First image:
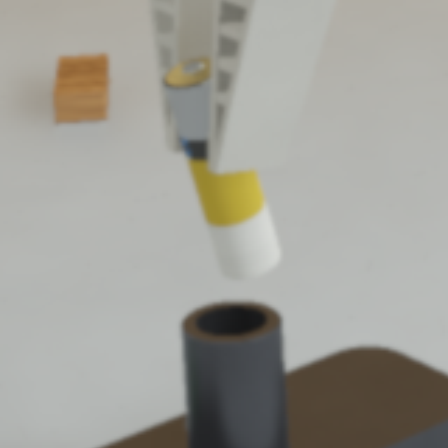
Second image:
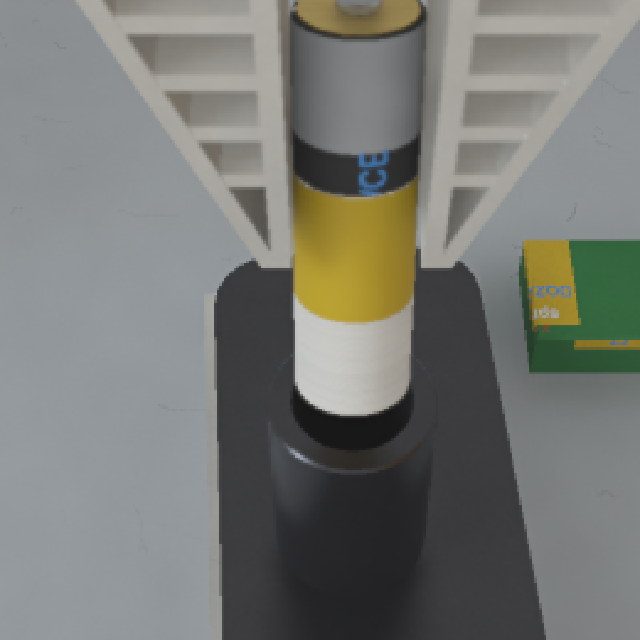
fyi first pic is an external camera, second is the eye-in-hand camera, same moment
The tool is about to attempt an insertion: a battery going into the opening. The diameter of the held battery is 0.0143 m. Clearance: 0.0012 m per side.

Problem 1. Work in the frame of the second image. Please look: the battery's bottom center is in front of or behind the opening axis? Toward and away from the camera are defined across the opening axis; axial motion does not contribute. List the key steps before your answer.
The second image: bottom at (352, 380), opening at (352, 399)
The first image: bottom at (250, 263), opening at (231, 320)
Let g be the gap along the axis, d the offset away from the second image's camera, and s the offset to the right in the second image
s ≈ 0.0 mm
In the second image it looks 2.4 mm out along the axis: 0.59 g + 0.81 d = 2.4
In the first image it looks 12.5 mm out along the axis: 0.91 g - 0.21 d + 0.35 s = 12.5
Solving: g = 12.3 mm, d = -6.0 mm
Answer: In front
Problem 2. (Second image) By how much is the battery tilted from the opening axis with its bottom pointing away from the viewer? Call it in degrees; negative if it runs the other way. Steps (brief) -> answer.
If it were straight, the battery would be seen about 37° from end-on
It's seen about 51° from end-on
Its tail end leans 51 - 37 = 14° away from the viewer, so its bottom points toward the viewer
Answer: -14
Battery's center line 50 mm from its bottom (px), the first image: (193, 71)
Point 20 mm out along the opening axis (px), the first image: (226, 238)
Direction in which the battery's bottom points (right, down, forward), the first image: [0.25, 0.91, 0.32]
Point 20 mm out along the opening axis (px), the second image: (353, 305)
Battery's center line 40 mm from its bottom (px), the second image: (357, 94)
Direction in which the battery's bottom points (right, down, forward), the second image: [-0.01, 0.80, 0.60]
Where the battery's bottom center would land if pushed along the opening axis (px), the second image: (351, 436)
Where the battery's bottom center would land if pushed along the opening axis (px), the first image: (253, 313)
